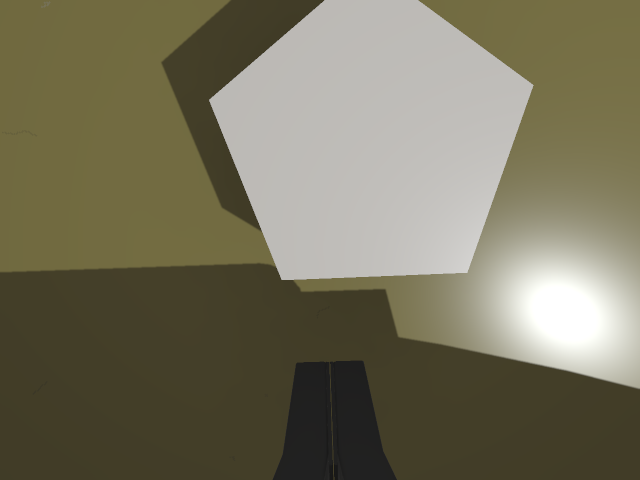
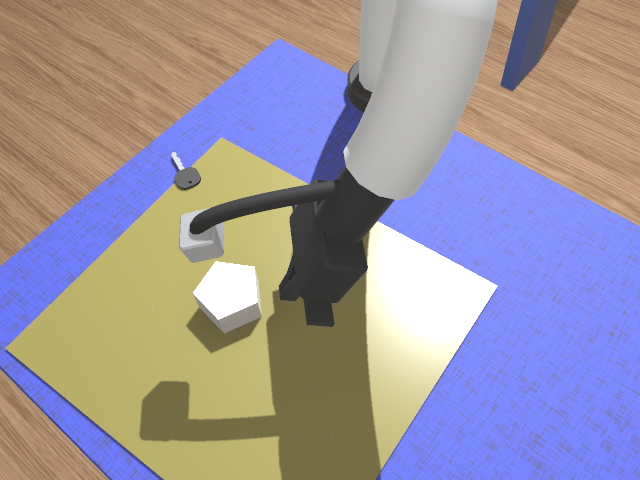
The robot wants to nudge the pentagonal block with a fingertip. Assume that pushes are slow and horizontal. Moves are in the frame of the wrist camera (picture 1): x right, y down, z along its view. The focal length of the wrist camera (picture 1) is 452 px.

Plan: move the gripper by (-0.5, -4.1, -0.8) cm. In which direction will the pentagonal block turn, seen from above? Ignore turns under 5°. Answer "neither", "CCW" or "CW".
CW

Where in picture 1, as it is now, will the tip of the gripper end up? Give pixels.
(309, 212)

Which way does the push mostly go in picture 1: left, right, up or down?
up

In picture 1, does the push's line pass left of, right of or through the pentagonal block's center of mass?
Left of it
